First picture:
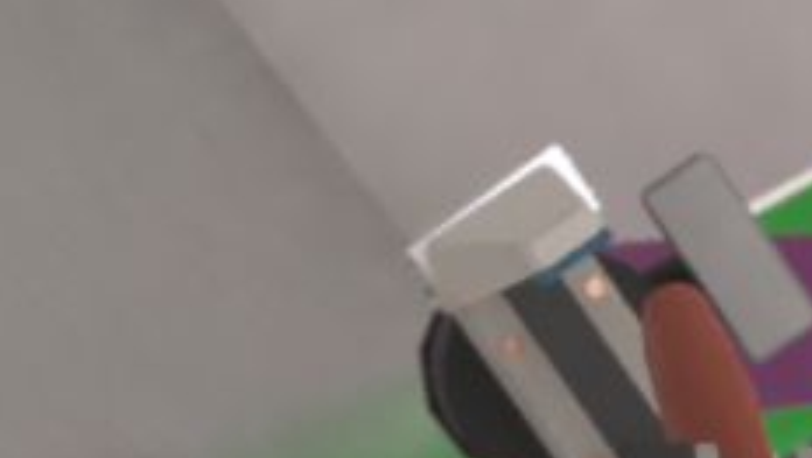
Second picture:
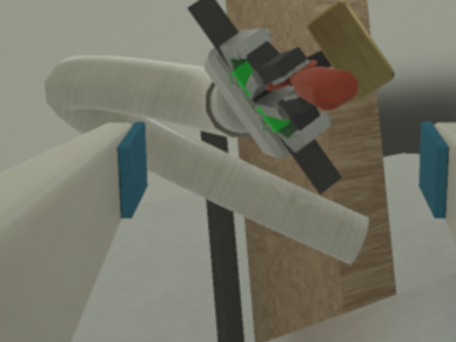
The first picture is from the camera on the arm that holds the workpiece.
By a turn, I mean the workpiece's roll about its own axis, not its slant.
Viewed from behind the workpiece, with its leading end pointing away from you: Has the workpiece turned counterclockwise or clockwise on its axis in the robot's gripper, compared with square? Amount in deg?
Counterclockwise, 6.4°
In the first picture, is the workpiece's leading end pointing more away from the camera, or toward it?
Away
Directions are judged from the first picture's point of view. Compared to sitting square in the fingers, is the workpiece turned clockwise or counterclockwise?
Counterclockwise
